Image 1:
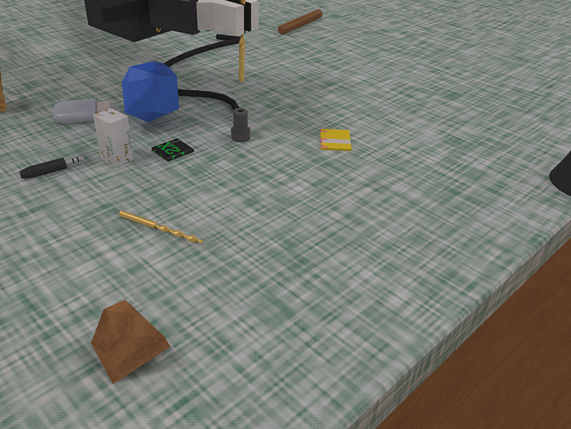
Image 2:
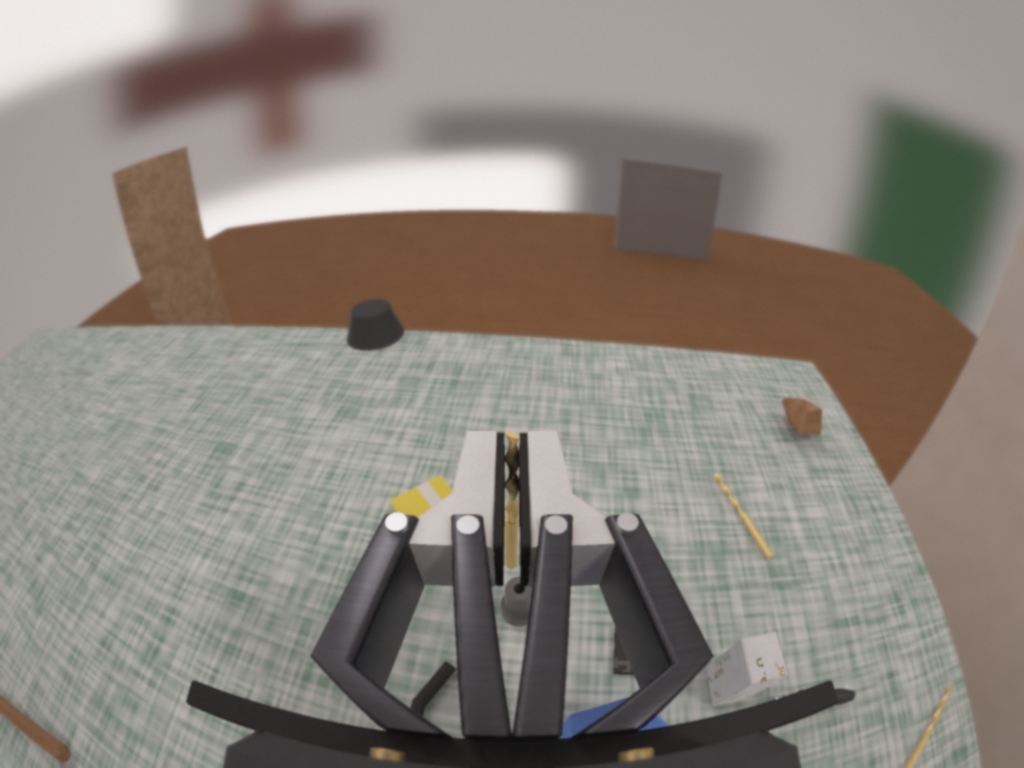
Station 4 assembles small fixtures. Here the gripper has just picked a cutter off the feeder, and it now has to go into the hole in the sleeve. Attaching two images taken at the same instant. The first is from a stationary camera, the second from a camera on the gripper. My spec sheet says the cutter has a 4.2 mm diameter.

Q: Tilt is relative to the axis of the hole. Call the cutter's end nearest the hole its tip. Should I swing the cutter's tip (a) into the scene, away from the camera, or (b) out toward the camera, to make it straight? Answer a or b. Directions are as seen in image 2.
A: a
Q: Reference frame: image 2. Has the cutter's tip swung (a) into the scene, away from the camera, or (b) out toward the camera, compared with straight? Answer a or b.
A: b
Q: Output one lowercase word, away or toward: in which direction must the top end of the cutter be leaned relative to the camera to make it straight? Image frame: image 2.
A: toward
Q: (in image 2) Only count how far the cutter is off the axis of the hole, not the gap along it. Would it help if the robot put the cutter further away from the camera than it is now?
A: Yes
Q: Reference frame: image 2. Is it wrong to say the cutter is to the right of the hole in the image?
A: Yes
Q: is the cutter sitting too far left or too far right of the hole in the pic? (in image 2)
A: too far left
